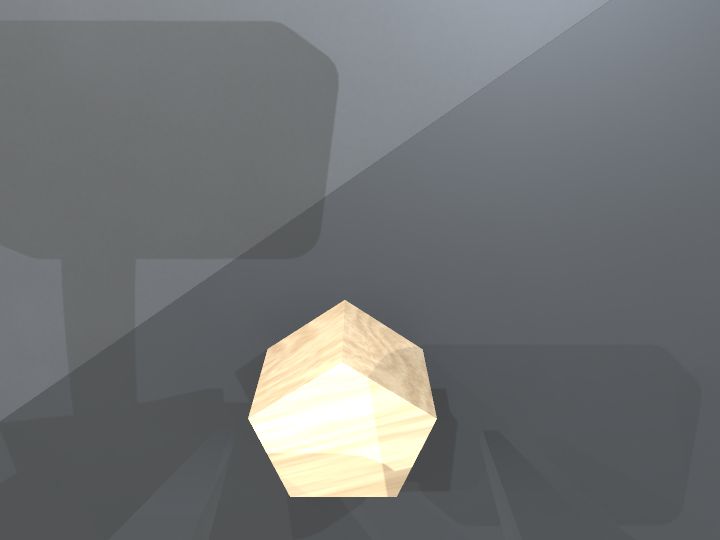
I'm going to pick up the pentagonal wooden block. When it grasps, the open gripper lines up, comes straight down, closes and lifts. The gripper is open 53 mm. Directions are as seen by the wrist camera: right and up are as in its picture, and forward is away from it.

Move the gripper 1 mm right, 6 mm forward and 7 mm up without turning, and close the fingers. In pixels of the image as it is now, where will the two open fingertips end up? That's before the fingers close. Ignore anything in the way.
[243, 398] and [478, 398]

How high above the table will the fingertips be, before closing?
13 mm

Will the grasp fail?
No.
